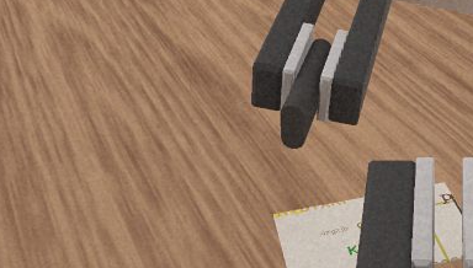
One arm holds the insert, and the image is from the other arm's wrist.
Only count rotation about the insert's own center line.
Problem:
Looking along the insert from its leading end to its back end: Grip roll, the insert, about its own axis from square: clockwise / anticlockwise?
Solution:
anticlockwise
